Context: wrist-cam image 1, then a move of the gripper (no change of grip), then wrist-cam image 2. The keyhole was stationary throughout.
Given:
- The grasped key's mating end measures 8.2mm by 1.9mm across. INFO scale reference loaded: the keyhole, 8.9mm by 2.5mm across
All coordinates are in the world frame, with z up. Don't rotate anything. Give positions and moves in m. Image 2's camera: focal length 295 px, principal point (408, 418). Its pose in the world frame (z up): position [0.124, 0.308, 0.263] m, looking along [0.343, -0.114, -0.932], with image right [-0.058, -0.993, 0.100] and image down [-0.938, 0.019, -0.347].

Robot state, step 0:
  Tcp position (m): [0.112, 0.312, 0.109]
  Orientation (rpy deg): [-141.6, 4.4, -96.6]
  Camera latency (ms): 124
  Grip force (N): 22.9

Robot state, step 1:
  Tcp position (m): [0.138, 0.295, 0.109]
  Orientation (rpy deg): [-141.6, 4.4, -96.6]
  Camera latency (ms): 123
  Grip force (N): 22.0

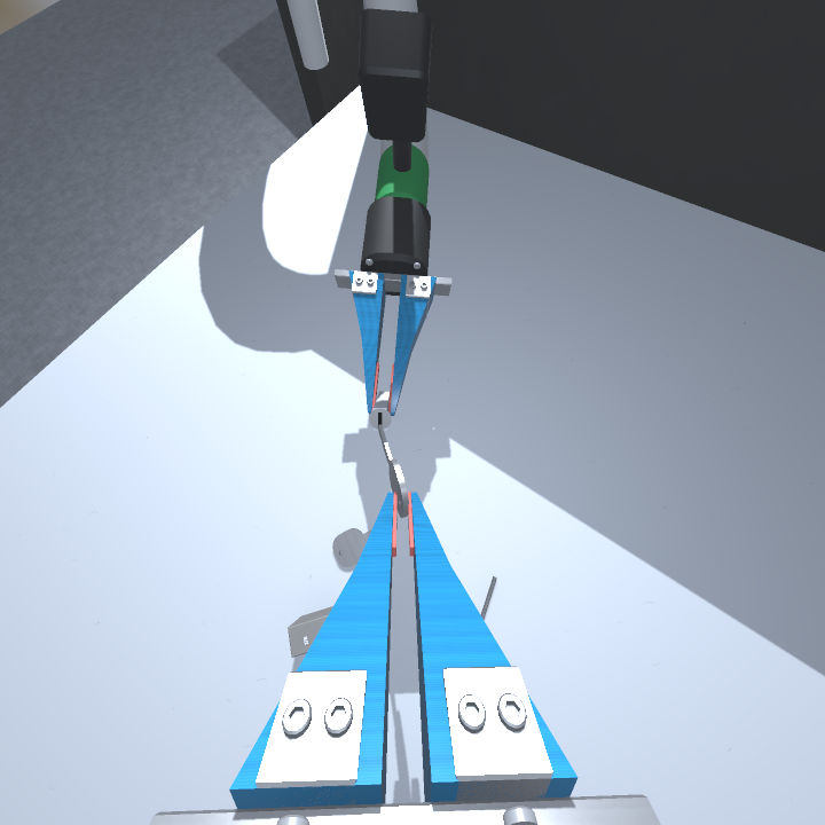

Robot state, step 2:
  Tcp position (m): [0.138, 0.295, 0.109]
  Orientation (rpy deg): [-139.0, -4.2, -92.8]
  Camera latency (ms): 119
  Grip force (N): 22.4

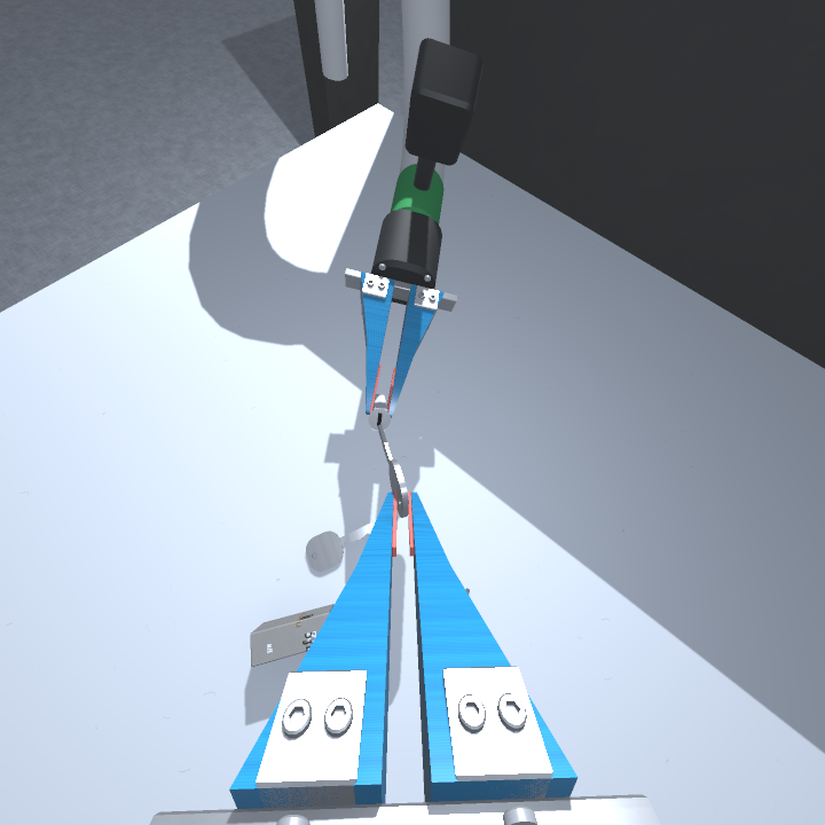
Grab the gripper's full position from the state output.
[0.138, 0.295, 0.109]
